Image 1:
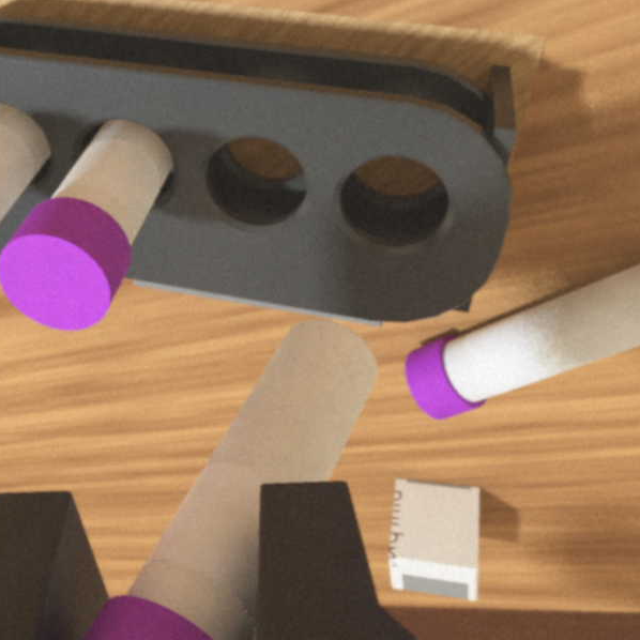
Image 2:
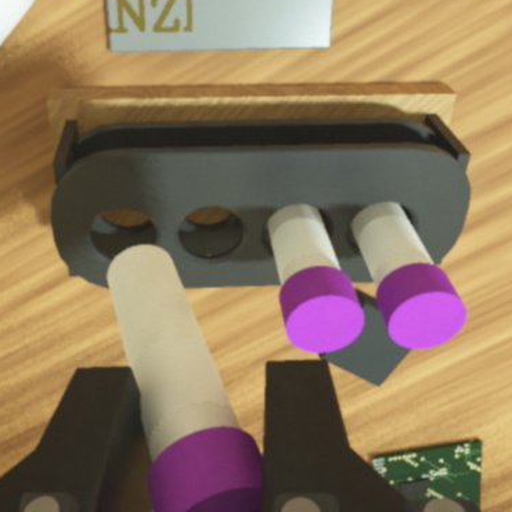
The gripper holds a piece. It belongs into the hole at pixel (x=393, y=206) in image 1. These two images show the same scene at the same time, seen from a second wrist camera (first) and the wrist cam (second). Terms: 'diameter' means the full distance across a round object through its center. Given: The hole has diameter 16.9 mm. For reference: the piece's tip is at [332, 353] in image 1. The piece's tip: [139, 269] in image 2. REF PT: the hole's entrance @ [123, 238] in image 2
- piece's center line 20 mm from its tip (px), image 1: [276, 455]
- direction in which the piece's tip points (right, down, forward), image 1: [0.47, -0.55, 0.69]
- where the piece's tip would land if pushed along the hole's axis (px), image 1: [349, 253]

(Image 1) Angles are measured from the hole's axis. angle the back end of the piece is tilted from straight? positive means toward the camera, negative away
-2.5°

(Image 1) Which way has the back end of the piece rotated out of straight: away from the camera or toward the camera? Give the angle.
Away from the camera, 2.5°
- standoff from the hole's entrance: 24.6 mm
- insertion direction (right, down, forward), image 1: [0.26, -0.56, 0.79]

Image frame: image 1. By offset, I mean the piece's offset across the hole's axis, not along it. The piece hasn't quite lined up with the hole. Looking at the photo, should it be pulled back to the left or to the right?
It should be pulled back to the right.

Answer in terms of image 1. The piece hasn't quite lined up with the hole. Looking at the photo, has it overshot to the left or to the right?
It has overshot to the left.
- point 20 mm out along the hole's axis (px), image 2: [118, 292]
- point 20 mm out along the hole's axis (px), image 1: [383, 284]
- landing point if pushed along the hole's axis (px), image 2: [143, 203]
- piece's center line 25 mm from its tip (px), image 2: [167, 354]
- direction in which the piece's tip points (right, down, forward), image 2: [-0.29, -0.47, 0.83]

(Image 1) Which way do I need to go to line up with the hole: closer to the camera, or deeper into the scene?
Closer to the camera.

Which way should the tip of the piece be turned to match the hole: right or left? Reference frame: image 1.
Left

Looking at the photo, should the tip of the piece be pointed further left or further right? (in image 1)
It should be pointed further left.

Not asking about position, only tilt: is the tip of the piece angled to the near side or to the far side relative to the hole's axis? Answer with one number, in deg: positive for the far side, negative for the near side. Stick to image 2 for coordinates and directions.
4.1
